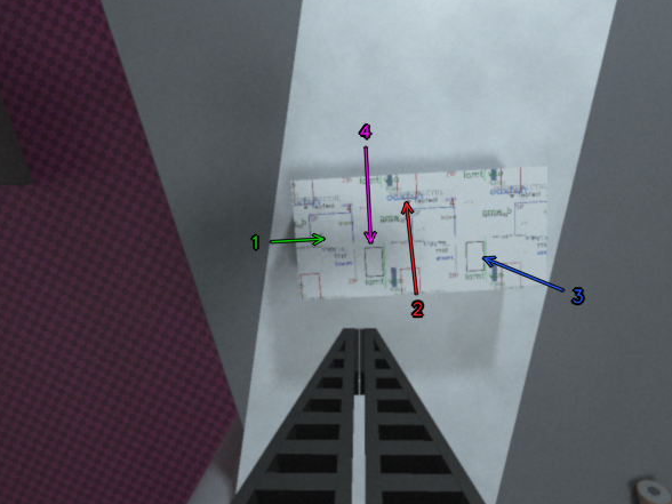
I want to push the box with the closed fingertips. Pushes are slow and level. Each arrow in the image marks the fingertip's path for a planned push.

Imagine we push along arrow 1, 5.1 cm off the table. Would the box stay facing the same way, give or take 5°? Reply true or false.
true
